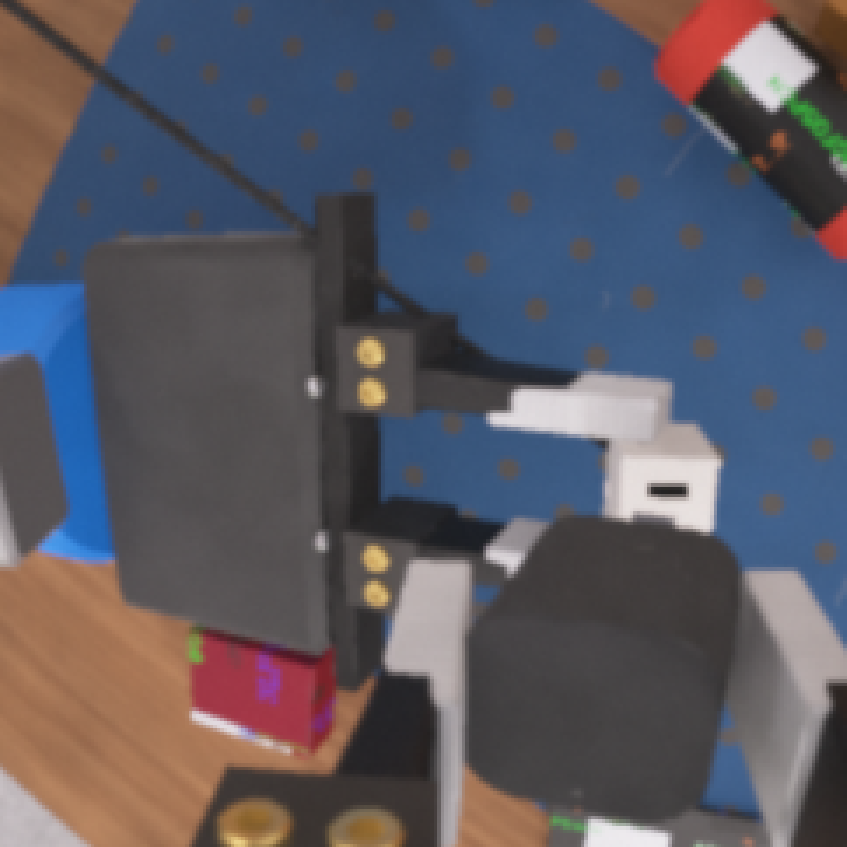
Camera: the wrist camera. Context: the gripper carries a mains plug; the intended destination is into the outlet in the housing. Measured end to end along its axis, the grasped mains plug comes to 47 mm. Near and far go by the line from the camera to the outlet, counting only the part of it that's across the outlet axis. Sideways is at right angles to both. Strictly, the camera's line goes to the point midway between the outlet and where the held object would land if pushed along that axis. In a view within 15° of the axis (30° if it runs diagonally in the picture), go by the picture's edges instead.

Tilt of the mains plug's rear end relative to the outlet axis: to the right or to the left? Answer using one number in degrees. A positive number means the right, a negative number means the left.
-14
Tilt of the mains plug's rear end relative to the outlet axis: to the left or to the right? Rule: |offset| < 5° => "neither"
Left
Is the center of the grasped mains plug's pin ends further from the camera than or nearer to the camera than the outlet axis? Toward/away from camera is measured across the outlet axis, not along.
Nearer
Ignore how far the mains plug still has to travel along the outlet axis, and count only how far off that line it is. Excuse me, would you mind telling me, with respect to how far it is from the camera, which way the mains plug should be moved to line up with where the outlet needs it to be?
Farther from the camera
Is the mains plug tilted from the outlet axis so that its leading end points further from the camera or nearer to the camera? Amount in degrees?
Further, 8°
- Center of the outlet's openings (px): (665, 524)
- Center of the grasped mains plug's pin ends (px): (651, 557)
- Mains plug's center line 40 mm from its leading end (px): (598, 689)
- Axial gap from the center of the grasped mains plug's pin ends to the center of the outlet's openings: 25 mm
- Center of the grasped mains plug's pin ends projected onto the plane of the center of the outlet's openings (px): (632, 498)
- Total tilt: 16°
